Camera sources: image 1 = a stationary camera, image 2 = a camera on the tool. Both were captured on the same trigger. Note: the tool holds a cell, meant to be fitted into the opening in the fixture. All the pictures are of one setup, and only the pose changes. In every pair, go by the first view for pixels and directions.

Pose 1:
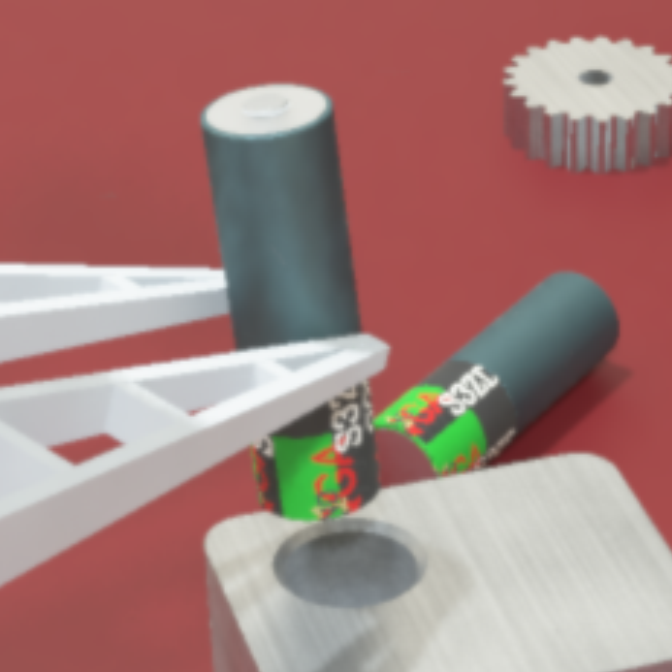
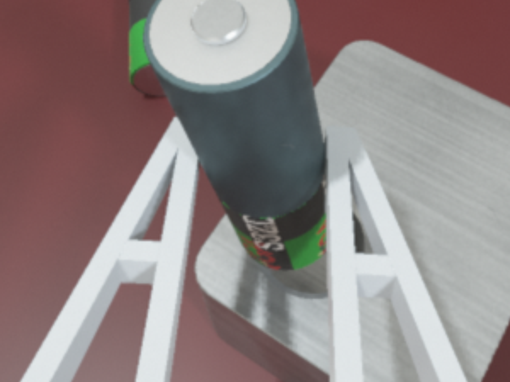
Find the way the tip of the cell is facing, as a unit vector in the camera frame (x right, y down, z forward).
[0.06, 0.85, 0.52]

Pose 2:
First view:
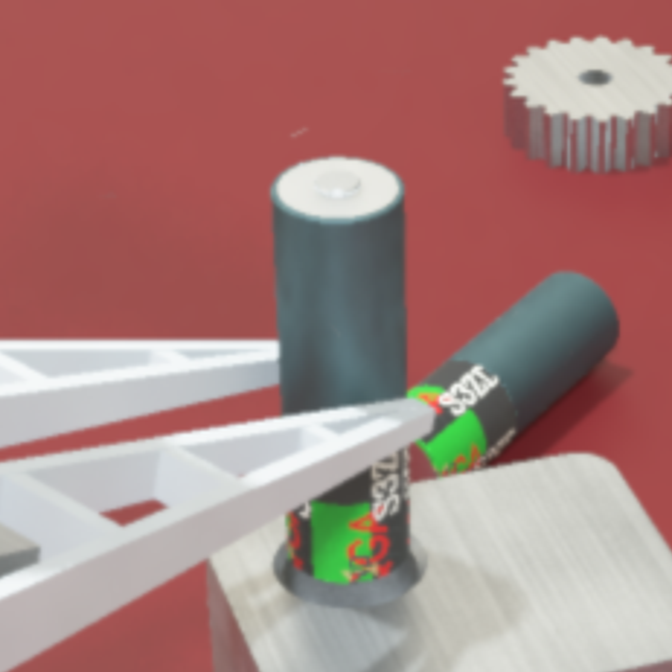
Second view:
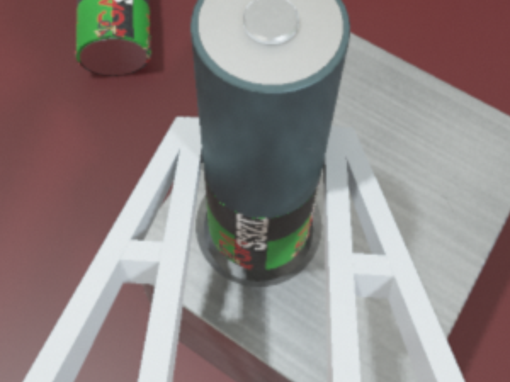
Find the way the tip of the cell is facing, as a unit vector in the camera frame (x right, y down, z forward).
[-0.04, 0.81, 0.58]

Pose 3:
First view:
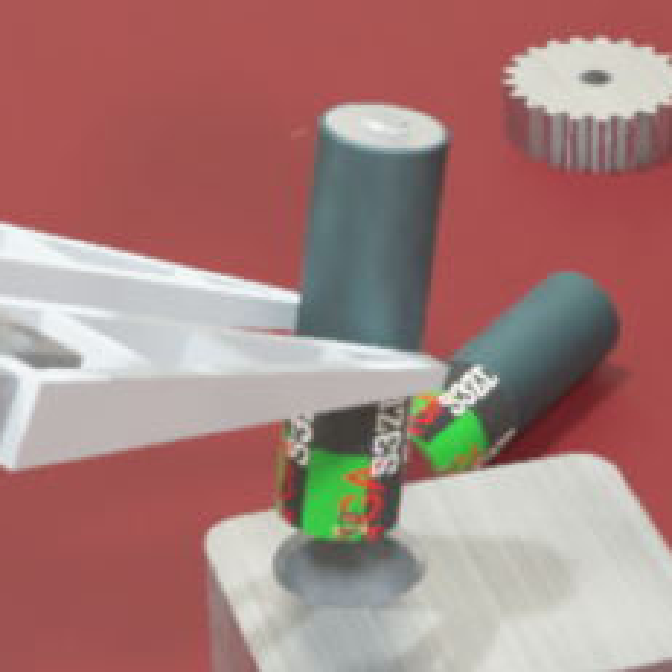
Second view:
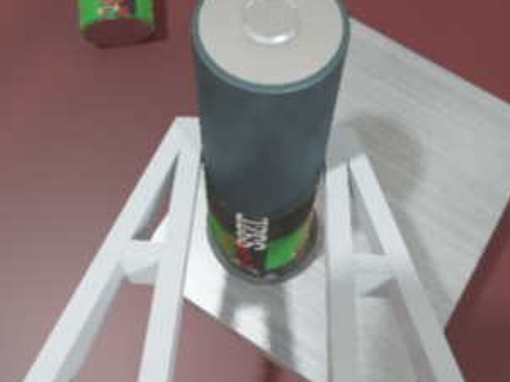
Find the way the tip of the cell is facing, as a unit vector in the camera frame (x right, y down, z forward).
[-0.17, 0.87, 0.46]

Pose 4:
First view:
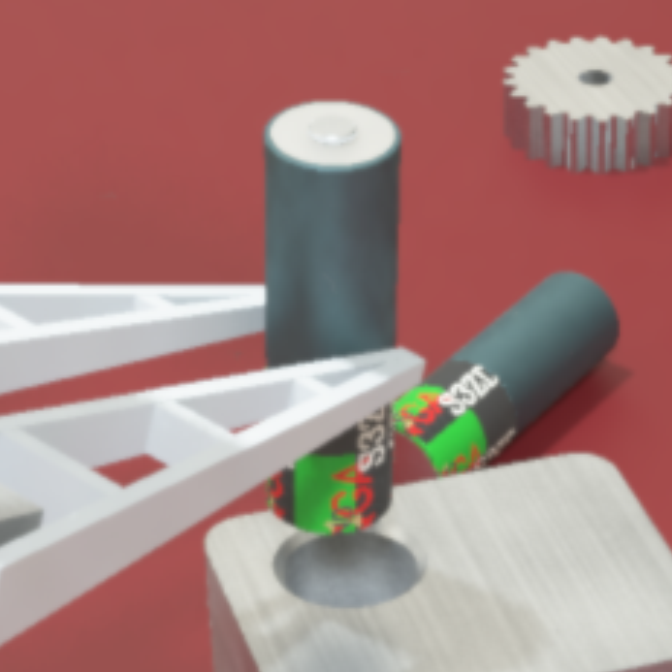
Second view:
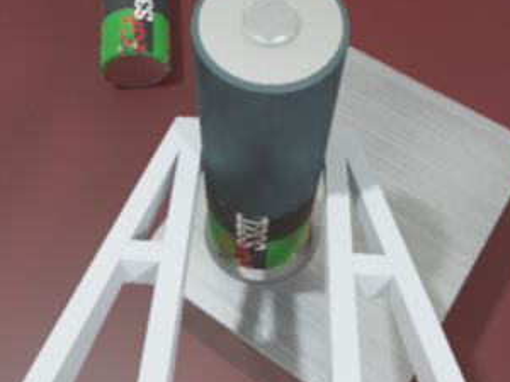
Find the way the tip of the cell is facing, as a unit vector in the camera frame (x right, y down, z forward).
[-0.08, 0.79, 0.61]

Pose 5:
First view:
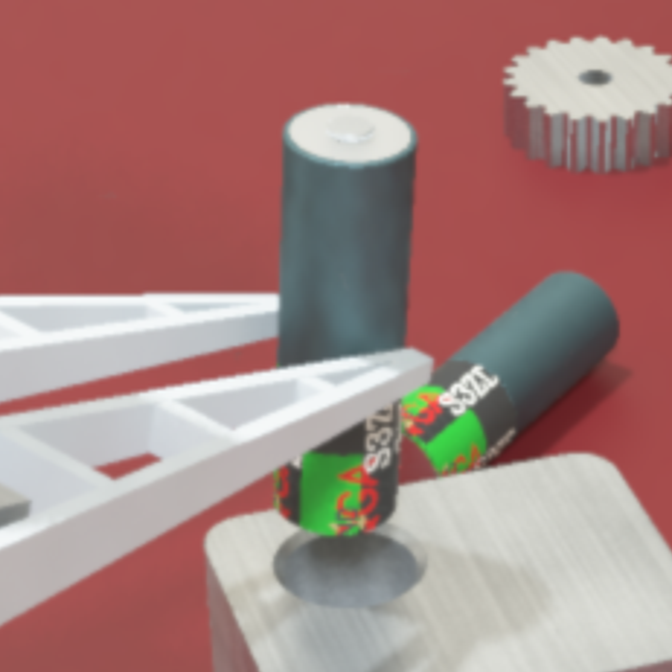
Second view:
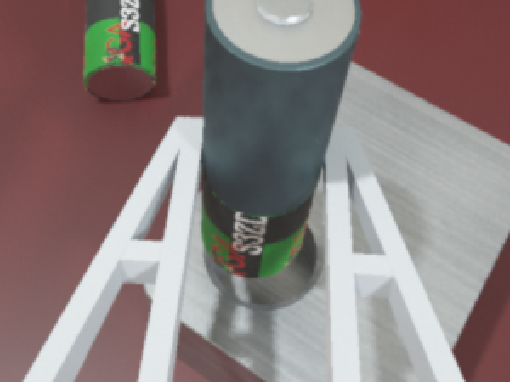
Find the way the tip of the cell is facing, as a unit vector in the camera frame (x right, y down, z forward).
[-0.10, 0.82, 0.56]
